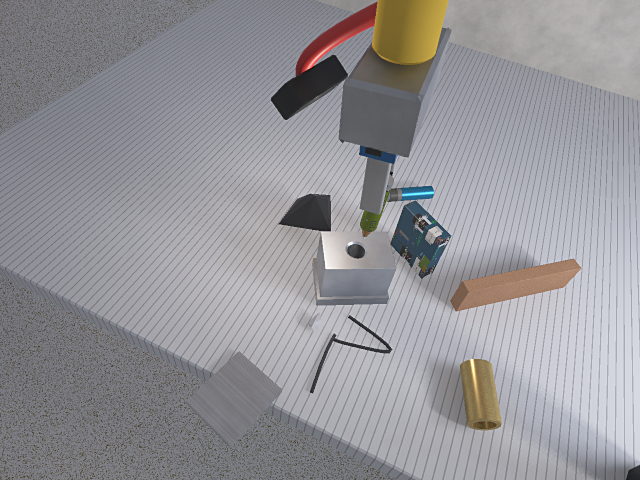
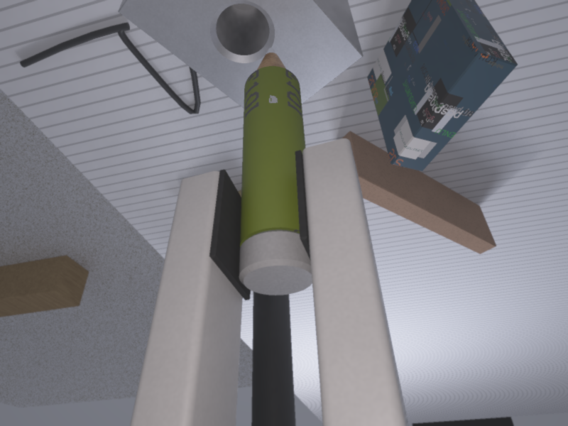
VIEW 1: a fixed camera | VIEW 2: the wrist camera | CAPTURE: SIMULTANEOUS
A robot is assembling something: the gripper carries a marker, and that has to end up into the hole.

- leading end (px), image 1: (363, 238)
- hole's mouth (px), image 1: (356, 249)
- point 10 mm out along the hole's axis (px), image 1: (358, 244)
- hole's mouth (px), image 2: (242, 33)
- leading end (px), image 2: (271, 50)
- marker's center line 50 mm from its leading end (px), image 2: (274, 155)
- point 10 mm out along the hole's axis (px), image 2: (242, 48)
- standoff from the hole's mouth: 10.7 mm
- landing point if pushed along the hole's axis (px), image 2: (270, 33)
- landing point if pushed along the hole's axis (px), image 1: (362, 244)

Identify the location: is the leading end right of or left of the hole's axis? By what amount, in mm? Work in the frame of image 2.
right, 10.2 mm

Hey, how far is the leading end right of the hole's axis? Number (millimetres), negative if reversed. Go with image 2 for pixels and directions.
10.2

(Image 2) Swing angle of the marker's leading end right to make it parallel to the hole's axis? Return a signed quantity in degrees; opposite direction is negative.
0

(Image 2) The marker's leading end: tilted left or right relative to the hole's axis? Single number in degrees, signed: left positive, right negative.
0

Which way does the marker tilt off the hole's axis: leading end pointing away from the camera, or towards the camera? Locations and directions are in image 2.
towards

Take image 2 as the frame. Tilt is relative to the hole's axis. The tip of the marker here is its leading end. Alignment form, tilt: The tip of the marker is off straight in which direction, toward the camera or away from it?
The tip is off straight by 2° toward the camera.
